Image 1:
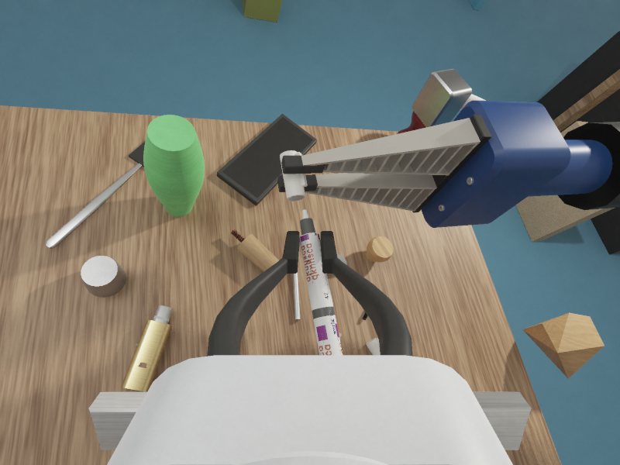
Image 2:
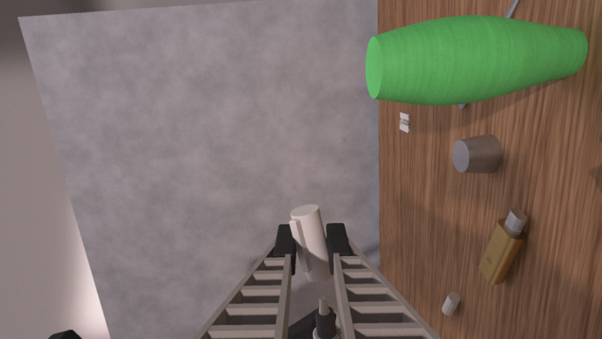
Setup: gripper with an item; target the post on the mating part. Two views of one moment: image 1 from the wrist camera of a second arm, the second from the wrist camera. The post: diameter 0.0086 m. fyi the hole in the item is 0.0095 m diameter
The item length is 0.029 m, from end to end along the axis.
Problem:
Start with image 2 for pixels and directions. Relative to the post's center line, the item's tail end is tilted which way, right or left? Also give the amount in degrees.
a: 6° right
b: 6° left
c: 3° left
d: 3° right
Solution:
b

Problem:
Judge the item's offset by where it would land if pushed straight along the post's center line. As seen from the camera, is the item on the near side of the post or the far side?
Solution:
far

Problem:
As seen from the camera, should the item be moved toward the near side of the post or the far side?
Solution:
near

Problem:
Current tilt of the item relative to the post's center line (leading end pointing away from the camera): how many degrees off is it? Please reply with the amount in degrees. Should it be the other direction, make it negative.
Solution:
-2
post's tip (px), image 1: [304, 210]
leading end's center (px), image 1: [296, 198]
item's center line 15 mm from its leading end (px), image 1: [292, 175]
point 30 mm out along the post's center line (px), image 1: [296, 167]
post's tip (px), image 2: [322, 298]
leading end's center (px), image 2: [320, 274]
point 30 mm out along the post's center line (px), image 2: [314, 231]
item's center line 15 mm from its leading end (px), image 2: [312, 242]
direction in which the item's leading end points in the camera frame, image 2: [0.23, 0.95, 0.22]
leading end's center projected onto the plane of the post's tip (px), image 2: [322, 292]
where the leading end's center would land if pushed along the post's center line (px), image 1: [298, 211]
